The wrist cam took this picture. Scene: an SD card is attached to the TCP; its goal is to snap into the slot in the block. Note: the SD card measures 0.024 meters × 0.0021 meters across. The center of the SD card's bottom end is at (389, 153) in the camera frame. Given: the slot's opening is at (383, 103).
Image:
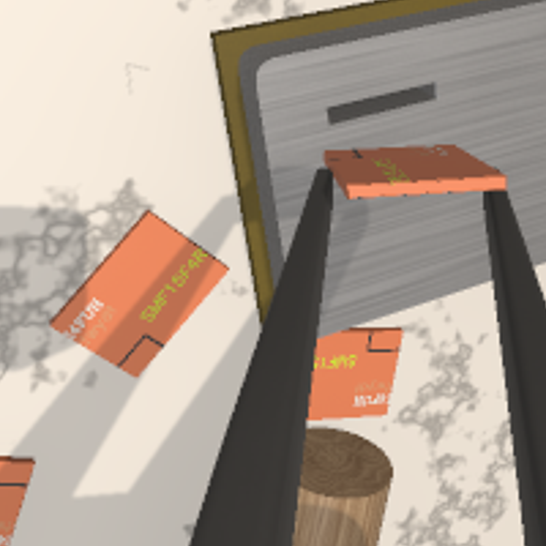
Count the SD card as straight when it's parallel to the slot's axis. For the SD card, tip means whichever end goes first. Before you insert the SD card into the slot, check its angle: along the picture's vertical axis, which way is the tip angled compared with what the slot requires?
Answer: Down
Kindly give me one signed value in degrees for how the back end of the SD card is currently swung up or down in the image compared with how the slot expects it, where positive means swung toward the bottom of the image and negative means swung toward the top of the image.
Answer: -8.8°
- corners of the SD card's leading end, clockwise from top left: (323, 150), (453, 144), (453, 155), (323, 162)
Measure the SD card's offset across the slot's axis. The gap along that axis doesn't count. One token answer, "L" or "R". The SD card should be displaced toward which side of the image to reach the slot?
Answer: R
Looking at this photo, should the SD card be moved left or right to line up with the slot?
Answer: It should be moved right.
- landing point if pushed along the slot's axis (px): (330, 111)
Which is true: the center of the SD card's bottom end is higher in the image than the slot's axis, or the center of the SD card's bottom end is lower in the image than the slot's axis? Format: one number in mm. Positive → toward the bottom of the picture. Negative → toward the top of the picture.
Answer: 0
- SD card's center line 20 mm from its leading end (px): (411, 172)
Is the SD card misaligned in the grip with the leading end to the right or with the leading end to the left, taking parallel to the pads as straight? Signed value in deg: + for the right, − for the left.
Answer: -11.4
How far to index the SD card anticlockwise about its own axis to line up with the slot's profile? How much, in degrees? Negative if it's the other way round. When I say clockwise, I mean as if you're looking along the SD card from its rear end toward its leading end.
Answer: +8.1
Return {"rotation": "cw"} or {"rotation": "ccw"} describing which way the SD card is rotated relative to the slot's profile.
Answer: {"rotation": "cw"}
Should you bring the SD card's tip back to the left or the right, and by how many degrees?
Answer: The left, 13.3°
